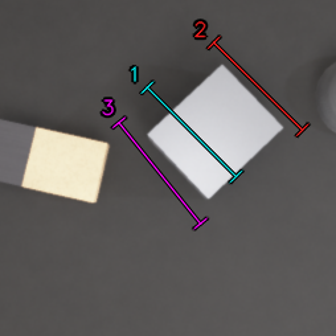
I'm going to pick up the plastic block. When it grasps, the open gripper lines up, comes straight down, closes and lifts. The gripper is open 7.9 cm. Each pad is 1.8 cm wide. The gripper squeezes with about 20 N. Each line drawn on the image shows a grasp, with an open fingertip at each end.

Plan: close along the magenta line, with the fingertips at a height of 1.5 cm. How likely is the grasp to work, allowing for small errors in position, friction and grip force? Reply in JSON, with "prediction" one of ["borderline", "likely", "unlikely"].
{"prediction": "unlikely"}
